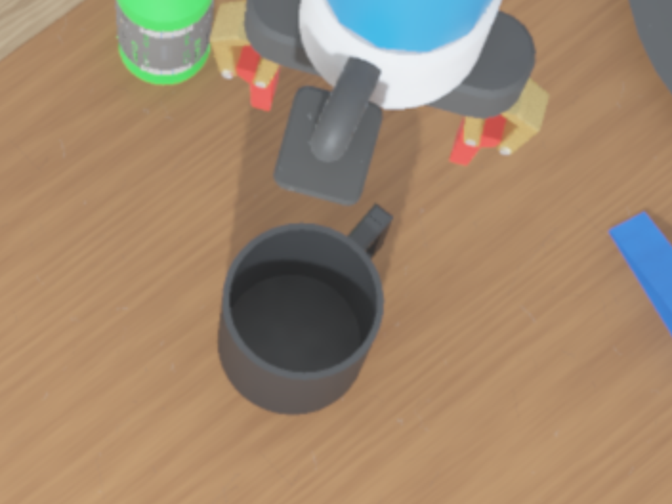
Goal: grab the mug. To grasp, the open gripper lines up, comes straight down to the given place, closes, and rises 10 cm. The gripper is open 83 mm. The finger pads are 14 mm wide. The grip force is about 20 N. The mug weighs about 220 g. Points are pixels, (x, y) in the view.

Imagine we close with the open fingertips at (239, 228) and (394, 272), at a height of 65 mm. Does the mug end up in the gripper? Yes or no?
Yes
